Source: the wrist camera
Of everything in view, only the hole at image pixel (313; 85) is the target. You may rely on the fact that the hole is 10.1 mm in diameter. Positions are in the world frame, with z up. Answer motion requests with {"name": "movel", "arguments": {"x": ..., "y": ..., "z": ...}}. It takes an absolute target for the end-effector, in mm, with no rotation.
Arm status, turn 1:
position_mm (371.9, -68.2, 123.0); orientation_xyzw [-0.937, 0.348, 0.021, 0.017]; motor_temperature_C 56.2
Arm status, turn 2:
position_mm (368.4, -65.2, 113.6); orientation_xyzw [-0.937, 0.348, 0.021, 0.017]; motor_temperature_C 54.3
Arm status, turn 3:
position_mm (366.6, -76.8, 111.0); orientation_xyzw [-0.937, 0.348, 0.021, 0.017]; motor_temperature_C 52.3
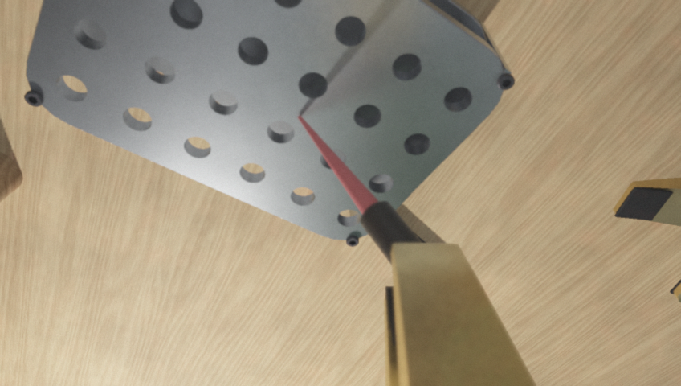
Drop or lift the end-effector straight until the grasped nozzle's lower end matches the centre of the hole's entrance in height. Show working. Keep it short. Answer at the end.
Now at (366.6, -76.8, 111.0)
Move by (0.0, 0.0, -0.5)
x: 366.6 + 0.0 = 366.6
y: -76.8 + 0.0 = -76.8
z: 111.0 - 0.5 = 110.5
Answer: {"name": "movel", "arguments": {"x": 366.6, "y": -76.8, "z": 110.5}}

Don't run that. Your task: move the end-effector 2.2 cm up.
{"name": "movel", "arguments": {"x": 366.6, "y": -76.8, "z": 133.0}}

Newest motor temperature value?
52.3 C
